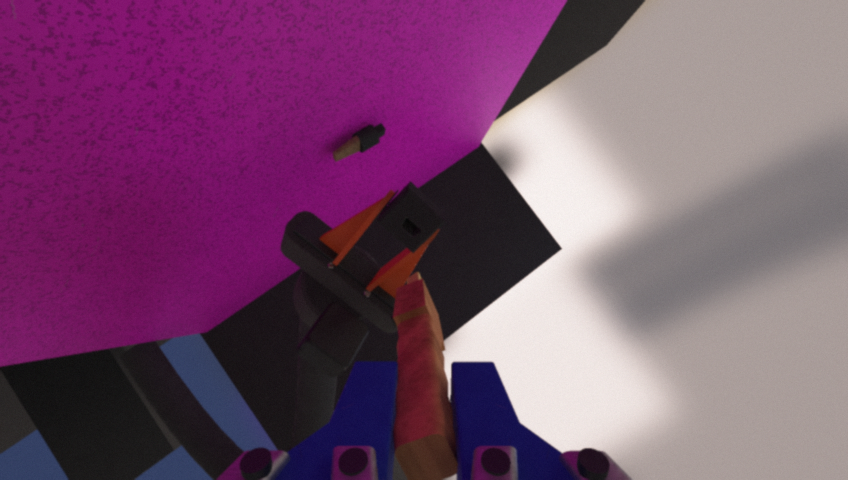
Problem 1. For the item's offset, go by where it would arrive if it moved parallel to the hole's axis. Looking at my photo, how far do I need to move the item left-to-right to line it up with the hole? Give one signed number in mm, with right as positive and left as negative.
-6 mm

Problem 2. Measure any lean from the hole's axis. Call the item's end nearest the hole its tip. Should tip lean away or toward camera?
toward

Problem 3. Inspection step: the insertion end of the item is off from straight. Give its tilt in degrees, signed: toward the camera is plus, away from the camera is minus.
-3°

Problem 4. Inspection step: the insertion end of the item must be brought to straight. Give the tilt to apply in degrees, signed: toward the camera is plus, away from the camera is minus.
3°

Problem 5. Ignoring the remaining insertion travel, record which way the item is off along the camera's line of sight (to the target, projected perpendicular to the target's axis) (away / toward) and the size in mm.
Away, 4 mm

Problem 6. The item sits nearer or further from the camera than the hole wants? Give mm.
Further, 4 mm.

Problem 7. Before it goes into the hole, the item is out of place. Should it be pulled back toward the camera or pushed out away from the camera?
Pulled back

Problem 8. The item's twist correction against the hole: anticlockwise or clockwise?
The twist correction is anticlockwise.

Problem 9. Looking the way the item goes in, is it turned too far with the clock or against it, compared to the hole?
With it

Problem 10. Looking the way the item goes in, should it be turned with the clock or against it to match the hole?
Against it

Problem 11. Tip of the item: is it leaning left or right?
Left.
